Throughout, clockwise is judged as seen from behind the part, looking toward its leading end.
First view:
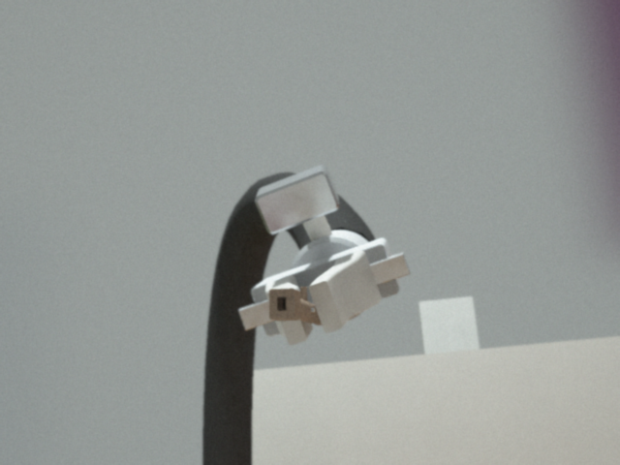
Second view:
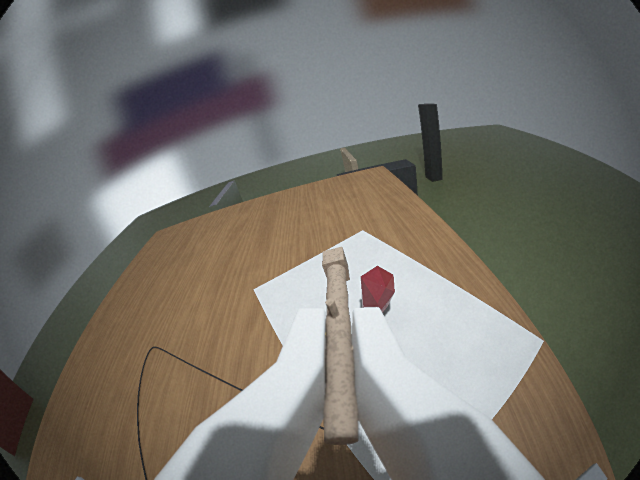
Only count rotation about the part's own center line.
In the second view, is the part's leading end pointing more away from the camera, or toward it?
away
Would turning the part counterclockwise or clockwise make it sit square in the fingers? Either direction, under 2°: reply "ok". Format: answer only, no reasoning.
clockwise
